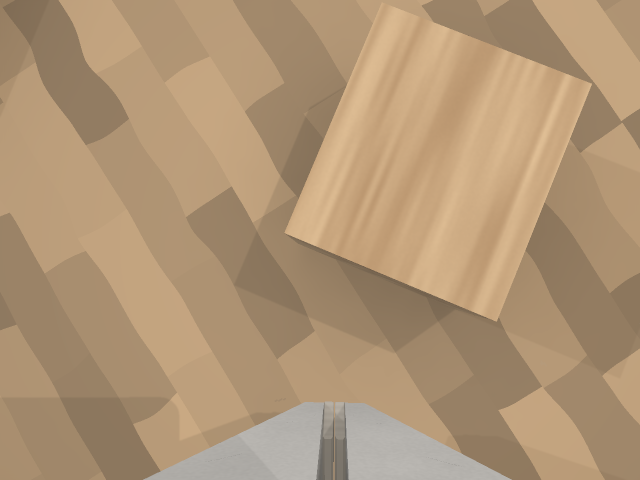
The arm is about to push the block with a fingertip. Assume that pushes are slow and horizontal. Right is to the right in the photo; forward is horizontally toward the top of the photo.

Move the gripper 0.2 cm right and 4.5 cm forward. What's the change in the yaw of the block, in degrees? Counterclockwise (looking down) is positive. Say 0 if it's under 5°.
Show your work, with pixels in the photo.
The push goes from (334, 425) to (342, 227).
In the photo, it goes mostly up.
The center of mass is at (423, 175). Projected to the push's height, it's at (431, 165).
The push's line passes left of the center of mass.
Pushing up, left of the center of mass, turns it clockwise.
Answer: -12

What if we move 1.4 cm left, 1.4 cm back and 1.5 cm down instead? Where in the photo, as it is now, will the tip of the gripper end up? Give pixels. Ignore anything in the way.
(280, 466)

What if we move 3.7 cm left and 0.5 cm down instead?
(179, 418)
